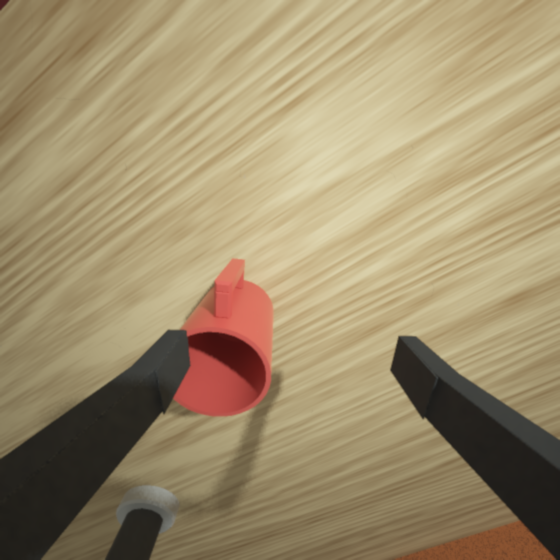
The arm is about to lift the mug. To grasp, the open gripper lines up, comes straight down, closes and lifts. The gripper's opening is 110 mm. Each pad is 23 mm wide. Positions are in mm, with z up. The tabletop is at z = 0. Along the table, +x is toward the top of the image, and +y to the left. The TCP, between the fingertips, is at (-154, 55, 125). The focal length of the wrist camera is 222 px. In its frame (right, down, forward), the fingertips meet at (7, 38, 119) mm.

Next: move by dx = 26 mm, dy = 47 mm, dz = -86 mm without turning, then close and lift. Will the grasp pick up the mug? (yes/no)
yes

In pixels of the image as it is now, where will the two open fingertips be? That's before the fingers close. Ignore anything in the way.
(168, 260) and (296, 264)

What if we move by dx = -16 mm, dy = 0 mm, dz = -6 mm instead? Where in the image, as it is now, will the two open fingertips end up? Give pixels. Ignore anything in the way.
(196, 366) and (384, 370)

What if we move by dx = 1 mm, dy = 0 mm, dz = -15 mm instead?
(198, 331) and (381, 336)

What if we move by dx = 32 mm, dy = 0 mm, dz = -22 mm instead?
(195, 277) and (384, 283)

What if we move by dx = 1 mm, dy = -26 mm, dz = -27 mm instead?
(244, 320) and (412, 325)

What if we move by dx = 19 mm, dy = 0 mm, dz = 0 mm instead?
(183, 317) and (399, 323)

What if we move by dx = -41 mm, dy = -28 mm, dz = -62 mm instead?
(256, 343) and (383, 346)

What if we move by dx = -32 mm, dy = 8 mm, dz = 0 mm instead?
(181, 395) and (370, 399)
